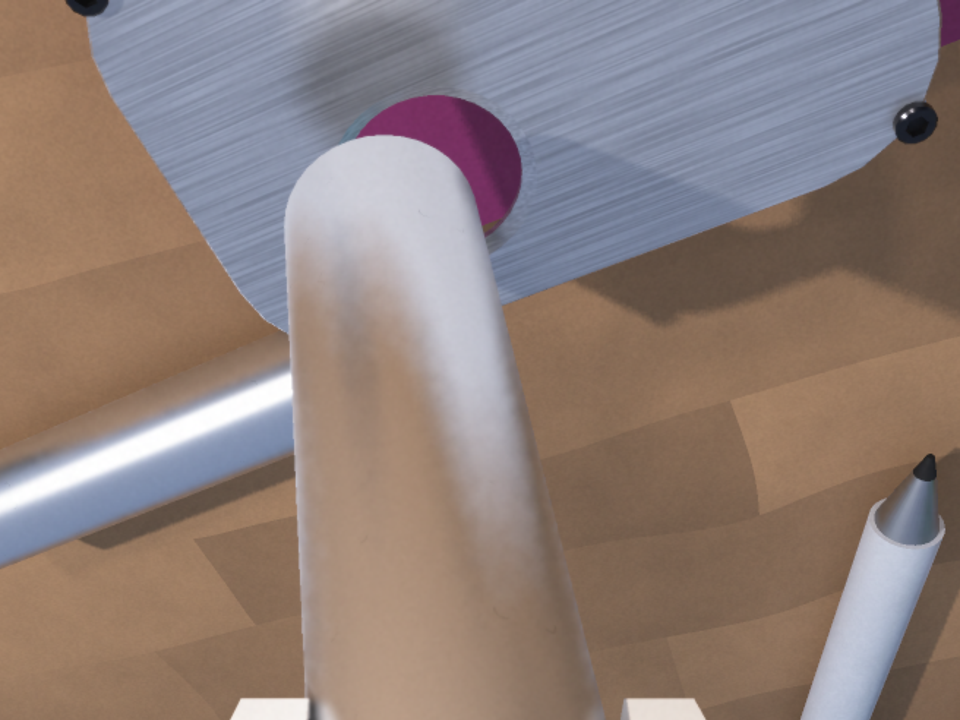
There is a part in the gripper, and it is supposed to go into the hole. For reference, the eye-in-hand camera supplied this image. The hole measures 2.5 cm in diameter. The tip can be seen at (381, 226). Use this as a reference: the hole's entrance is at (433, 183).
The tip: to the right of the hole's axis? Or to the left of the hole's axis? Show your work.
Tip at (381, 226), hole at (433, 183)
Gap along the axis ≈ 18.4 mm
Pushed straight in, it lands at (380, 150)
Its miss has a component of 51.9 px to the left
Scale that way ≈ 7.2 px/mm
Offset = 51.9 / 7.2 = 7.2 mm
So: Left
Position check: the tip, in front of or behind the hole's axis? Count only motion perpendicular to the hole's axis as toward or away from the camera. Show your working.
Tip at (381, 226), hole at (433, 183)
Gap along the axis ≈ 18.4 mm
Pushed straight in, it lands at (380, 150)
Its miss has a component of 34.5 px toward the viewer
Scale that way ≈ 6.48 px/mm
Offset = 34.5 / 6.48 = 5.3 mm
So: In front
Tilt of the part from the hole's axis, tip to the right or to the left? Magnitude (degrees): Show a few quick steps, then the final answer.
Tip at (381, 226)
50 mm back along its center line: (419, 483)
If it were straight, that would be at (383, 502)
The difference has a component of 36.4 px to the right
At about 9.85 px/mm, that's 36.4 / 9.85 = 3.7 mm
Its rear end leans asin(3.7 / 50) = 4° that way, so its tip points to the left
So: Left, 4 deg
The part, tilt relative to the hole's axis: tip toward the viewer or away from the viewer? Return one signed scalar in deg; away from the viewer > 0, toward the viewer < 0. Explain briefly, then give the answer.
If it were straight, the part would be seen about 33° from end-on
It's seen about 30° from end-on
Its rear end leans 33 - 30 = 3° toward the viewer, so its tip points away from the viewer
So: +3
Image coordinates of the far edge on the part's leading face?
(385, 308)
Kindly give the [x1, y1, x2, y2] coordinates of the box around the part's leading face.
[284, 135, 476, 308]
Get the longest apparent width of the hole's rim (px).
178 px
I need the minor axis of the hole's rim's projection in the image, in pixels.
157 px
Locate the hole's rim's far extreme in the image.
(435, 258)
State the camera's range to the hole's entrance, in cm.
19.1 cm
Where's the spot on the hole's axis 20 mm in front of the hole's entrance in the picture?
(438, 266)
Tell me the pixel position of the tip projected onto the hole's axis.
(438, 259)
